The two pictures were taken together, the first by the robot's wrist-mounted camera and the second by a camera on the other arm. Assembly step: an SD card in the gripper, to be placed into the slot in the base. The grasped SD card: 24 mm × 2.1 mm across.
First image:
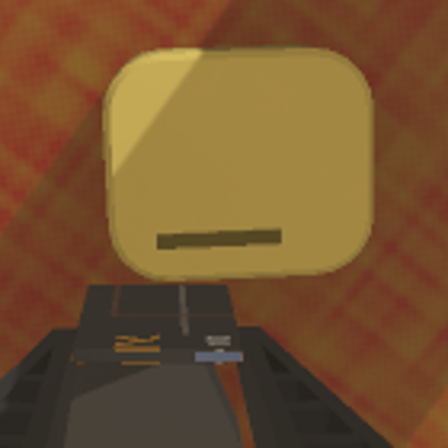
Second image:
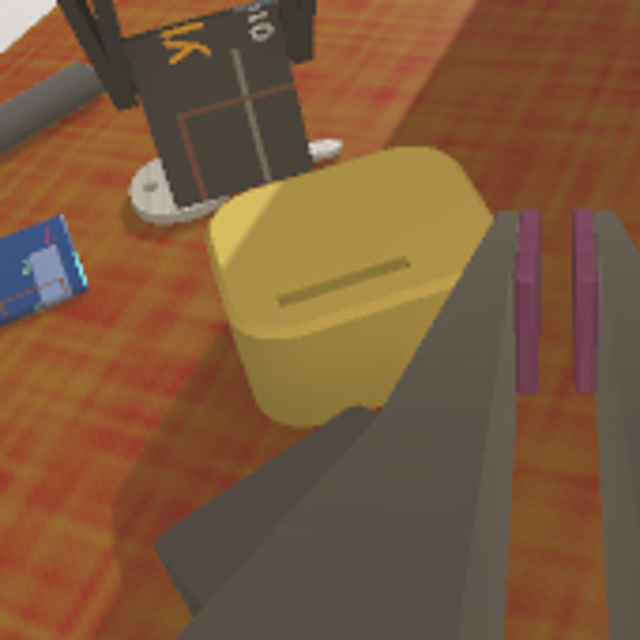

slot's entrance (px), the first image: (219, 238)
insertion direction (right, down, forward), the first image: [-0.01, -0.24, 0.97]
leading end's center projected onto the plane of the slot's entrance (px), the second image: (279, 309)
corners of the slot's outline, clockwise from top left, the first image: (156, 233), (281, 228), (281, 243), (157, 249)
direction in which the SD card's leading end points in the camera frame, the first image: [0.00, -0.24, 0.97]

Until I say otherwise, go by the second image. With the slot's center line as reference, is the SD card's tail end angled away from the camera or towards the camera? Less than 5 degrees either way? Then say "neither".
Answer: neither
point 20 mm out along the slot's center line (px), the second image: (323, 195)

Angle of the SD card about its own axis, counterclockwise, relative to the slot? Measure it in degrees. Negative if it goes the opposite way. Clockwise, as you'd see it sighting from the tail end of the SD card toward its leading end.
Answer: -3

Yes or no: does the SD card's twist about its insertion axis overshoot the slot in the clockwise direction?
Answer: Yes
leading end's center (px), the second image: (245, 187)
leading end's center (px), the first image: (158, 290)
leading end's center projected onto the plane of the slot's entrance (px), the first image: (156, 251)
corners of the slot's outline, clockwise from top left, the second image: (275, 296), (404, 256), (410, 266), (279, 308)

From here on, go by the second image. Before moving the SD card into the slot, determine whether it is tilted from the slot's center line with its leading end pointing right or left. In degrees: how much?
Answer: 1 degree right
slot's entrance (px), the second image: (343, 281)
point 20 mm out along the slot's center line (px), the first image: (227, 264)

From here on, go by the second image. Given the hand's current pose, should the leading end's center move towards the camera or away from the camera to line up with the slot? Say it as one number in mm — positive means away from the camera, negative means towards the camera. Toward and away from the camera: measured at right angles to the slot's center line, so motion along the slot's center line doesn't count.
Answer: 3.0

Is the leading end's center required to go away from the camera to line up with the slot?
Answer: yes

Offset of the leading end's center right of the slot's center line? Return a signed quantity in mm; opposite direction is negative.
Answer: -12.6

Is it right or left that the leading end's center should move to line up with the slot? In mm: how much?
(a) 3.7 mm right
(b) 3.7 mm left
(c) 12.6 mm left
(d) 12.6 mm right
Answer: d
